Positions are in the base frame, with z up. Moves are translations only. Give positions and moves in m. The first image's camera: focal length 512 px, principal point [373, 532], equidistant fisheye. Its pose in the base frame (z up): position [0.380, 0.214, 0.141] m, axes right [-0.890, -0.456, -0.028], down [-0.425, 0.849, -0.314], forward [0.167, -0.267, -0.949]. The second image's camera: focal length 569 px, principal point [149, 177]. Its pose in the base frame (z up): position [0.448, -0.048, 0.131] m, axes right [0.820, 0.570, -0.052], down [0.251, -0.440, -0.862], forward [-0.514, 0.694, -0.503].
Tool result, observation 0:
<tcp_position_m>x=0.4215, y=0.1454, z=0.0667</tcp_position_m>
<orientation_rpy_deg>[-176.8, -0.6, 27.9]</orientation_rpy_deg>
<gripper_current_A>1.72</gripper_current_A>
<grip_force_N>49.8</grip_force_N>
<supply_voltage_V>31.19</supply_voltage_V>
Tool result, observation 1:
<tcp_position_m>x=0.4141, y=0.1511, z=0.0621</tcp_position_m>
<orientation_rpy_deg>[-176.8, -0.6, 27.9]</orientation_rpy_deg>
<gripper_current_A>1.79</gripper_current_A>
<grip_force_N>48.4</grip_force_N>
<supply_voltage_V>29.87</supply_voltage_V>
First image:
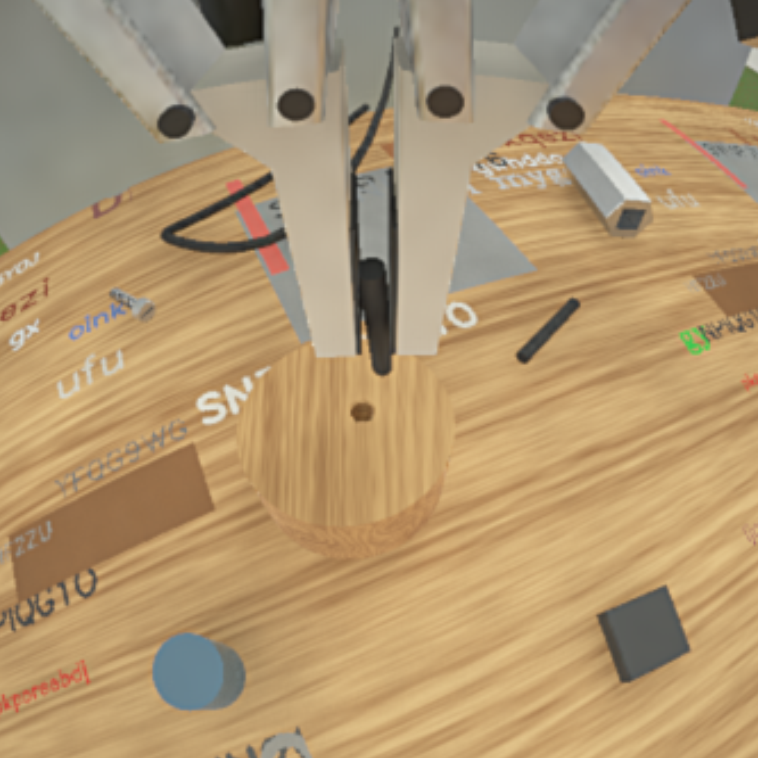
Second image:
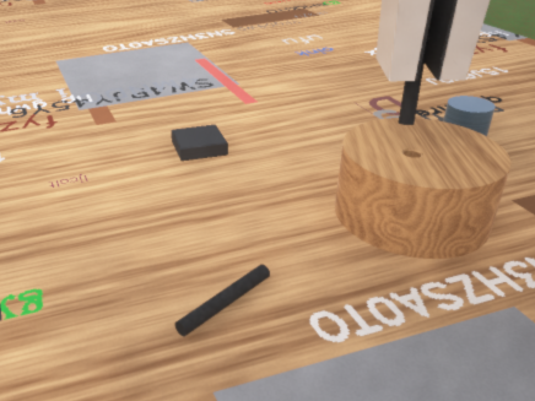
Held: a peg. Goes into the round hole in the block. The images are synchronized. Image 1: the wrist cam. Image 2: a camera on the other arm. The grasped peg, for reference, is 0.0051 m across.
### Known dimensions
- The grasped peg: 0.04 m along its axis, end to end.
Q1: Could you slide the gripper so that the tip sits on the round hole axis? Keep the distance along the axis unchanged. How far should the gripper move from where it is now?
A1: x=0.0030, y=0.0061, z=0.0000
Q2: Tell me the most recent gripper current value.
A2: 1.79 A
